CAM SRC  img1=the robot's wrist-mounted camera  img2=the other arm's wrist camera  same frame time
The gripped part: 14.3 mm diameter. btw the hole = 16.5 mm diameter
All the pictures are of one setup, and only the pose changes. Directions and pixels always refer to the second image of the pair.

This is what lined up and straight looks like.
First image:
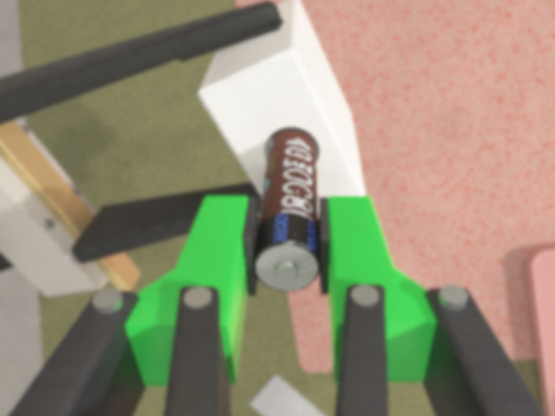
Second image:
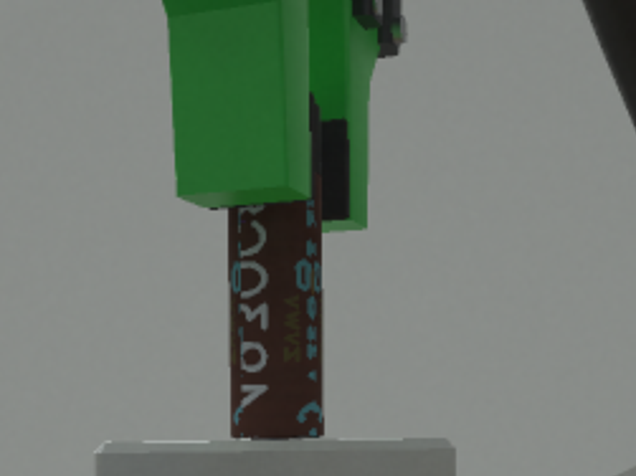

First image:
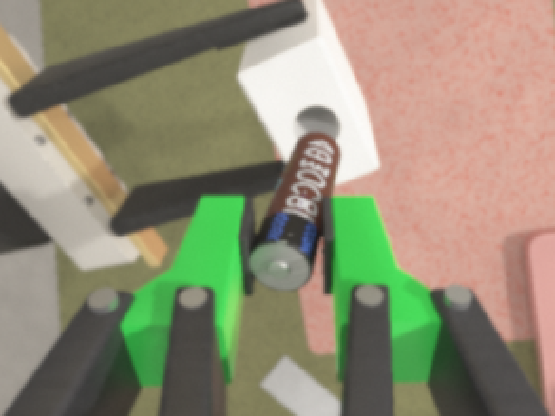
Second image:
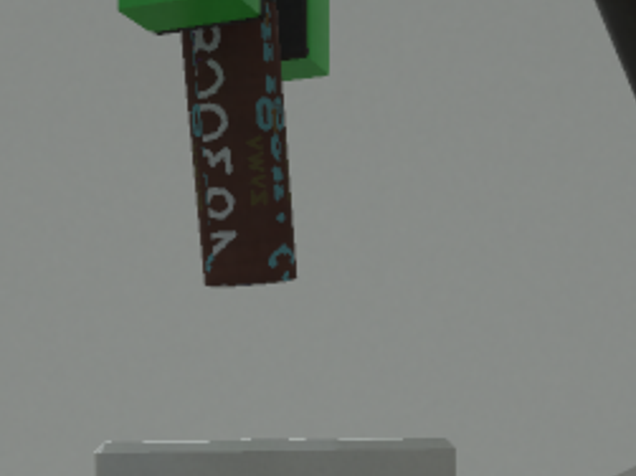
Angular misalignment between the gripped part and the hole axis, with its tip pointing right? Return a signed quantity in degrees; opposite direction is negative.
4.1
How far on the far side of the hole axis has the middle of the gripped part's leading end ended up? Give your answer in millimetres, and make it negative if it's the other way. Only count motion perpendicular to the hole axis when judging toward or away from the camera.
1.2
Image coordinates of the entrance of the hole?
(277, 439)
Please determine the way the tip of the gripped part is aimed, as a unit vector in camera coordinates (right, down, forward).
[0.08, 0.97, 0.23]

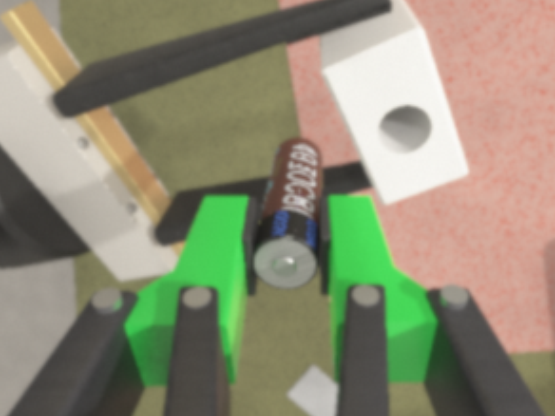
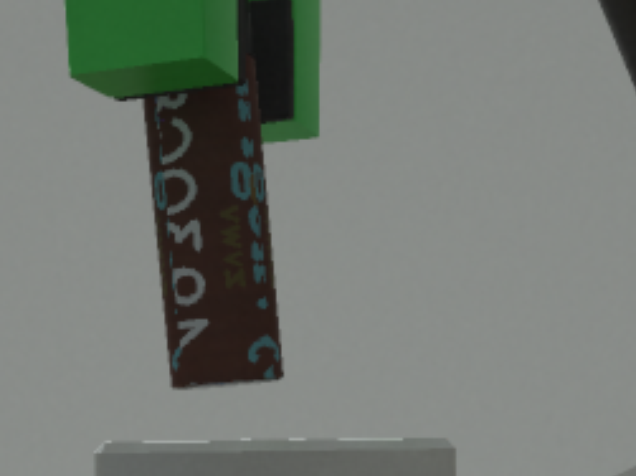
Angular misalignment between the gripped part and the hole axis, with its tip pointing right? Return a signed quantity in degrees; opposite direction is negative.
4.6
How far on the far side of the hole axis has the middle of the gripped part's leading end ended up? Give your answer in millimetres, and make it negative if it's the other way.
-31.8
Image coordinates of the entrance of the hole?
(277, 439)
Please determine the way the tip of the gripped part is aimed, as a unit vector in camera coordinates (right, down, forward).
[0.09, 0.99, 0.08]

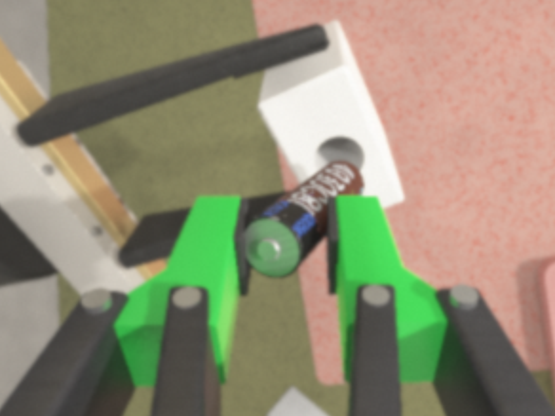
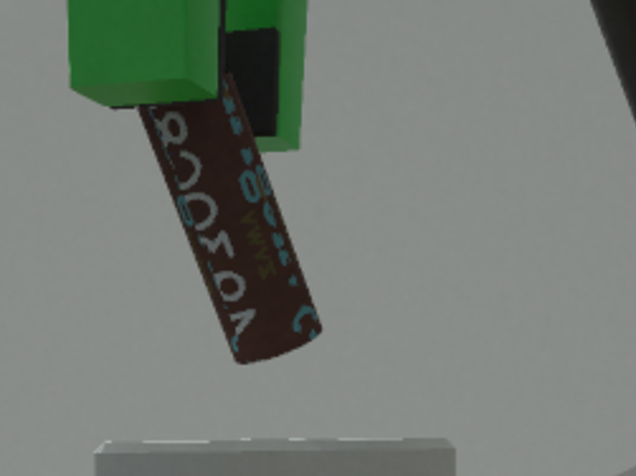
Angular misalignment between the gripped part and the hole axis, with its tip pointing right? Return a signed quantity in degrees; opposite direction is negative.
19.5
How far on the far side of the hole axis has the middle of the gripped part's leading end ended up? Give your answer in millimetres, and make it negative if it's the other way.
-0.3
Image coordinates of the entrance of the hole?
(277, 439)
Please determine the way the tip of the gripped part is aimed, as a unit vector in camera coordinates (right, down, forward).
[0.35, 0.88, 0.32]

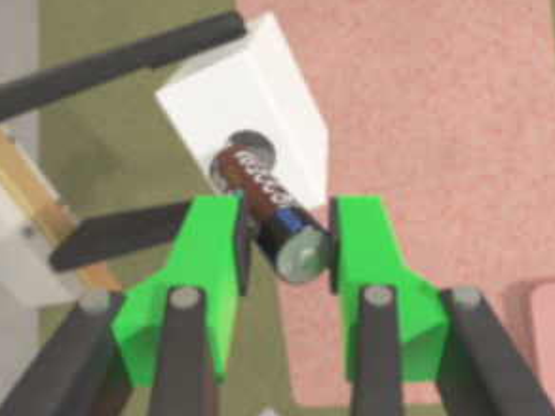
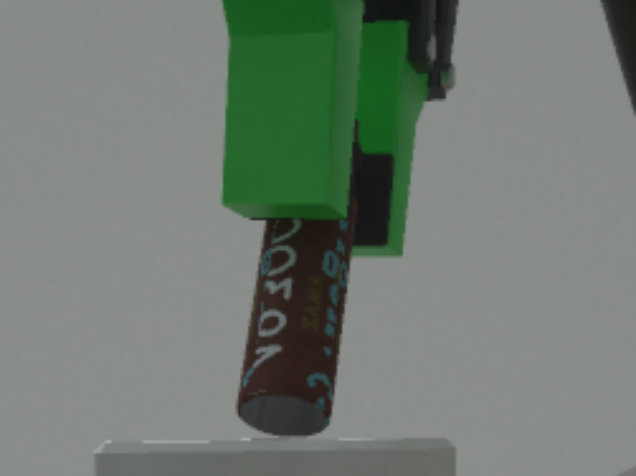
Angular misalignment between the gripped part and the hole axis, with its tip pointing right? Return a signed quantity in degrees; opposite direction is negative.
-7.8
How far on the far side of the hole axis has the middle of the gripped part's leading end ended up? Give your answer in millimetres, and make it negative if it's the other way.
-5.0
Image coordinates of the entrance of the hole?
(277, 439)
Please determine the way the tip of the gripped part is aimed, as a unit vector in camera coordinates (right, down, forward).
[-0.13, 0.91, -0.39]
